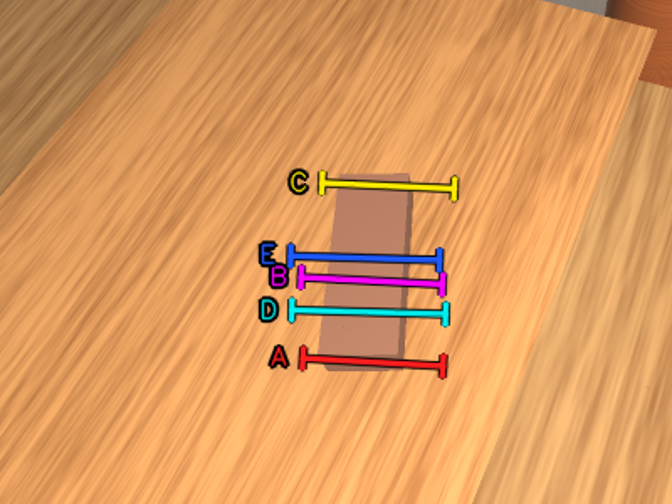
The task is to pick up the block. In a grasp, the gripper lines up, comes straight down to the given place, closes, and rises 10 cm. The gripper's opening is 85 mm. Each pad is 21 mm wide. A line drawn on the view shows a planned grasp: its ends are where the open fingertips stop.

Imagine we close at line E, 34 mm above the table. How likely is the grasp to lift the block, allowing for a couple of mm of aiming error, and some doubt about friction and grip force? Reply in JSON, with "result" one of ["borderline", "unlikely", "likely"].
{"result": "unlikely"}
